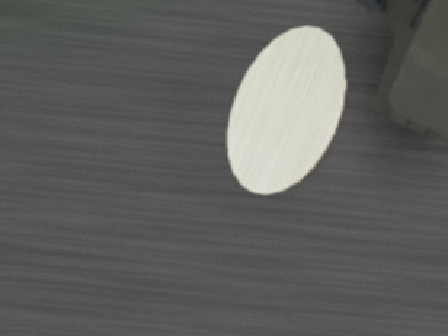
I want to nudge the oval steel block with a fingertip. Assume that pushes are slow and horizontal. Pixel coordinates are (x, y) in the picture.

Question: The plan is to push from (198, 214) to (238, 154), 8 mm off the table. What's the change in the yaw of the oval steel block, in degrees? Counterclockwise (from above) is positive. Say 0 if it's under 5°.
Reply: 0
